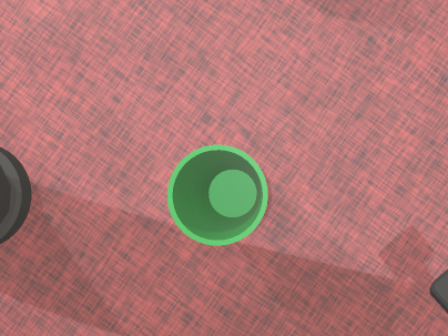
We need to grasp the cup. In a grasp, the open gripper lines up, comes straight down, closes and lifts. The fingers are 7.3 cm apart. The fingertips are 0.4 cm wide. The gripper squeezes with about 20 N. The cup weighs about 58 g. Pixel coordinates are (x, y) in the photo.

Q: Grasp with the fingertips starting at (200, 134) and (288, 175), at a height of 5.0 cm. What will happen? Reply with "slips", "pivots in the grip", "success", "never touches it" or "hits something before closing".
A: slips
